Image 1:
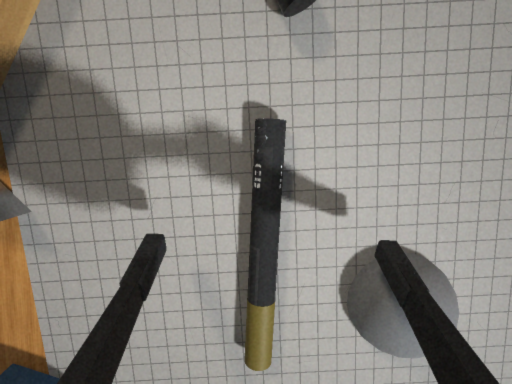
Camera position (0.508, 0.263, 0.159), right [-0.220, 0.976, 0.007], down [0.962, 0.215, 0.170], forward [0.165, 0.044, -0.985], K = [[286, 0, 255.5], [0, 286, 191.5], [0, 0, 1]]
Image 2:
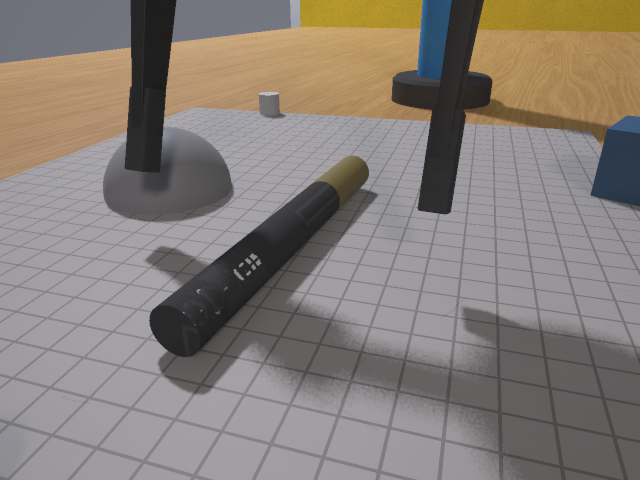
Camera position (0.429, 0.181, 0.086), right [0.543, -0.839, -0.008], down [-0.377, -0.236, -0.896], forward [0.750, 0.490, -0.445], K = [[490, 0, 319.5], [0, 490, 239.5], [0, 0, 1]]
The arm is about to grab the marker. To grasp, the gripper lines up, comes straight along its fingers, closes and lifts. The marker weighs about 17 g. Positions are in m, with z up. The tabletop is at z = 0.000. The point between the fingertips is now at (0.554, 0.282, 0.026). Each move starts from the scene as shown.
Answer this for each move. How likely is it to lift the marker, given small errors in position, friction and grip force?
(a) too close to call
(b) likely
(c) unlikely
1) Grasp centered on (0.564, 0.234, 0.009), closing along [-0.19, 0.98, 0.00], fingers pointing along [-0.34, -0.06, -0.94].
c
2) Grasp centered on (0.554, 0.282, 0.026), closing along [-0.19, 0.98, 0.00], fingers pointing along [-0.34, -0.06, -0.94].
c
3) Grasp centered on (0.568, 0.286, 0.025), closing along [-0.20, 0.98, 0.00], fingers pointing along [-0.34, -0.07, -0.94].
c
